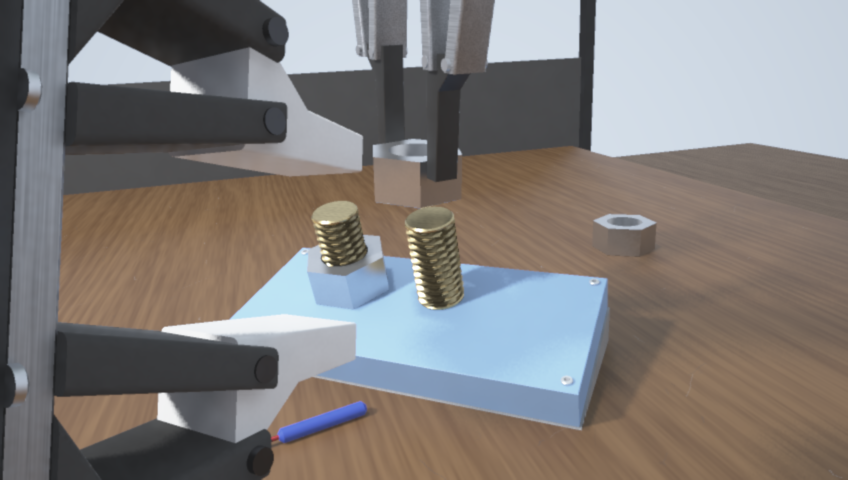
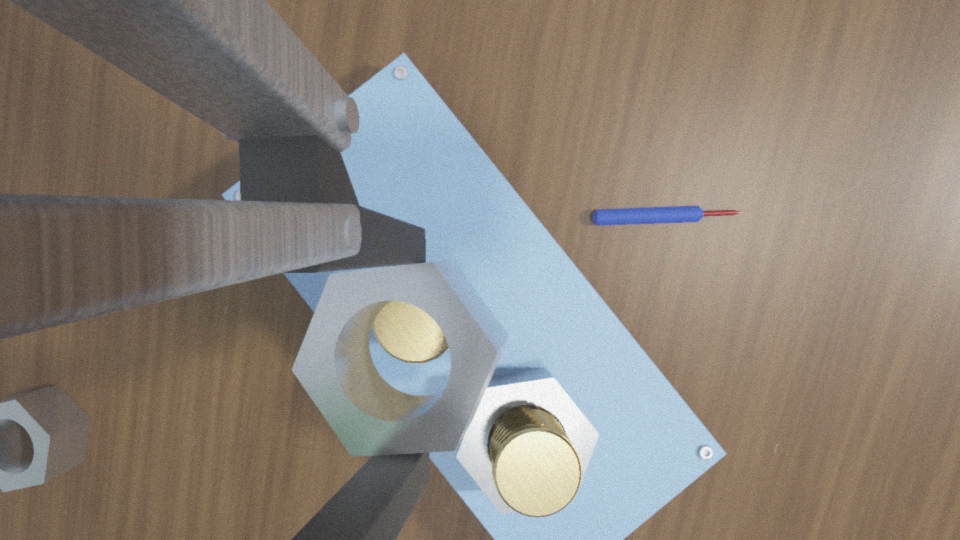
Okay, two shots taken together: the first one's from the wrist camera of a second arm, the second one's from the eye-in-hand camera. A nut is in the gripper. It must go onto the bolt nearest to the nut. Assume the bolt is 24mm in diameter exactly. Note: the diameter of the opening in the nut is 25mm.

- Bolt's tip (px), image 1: [429, 217]
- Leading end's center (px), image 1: [416, 193]
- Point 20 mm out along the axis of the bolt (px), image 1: [423, 178]
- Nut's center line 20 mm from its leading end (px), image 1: [416, 150]
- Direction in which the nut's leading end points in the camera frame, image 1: [0.01, 0.93, 0.37]
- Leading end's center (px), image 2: [418, 344]
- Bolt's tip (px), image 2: [415, 319]
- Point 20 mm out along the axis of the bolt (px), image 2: [406, 325]
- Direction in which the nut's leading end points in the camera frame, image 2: [0.17, -0.03, 0.99]
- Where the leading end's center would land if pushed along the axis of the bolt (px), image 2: [422, 339]
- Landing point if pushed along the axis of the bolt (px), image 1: [420, 215]
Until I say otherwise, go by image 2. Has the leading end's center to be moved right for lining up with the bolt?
No
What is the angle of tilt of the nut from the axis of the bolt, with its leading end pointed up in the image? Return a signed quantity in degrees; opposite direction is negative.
3
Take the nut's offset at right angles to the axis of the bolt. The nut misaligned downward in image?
Yes
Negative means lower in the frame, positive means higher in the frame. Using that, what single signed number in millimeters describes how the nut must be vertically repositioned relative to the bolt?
+5 mm
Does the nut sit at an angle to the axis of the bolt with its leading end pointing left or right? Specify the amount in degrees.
Right, 10°
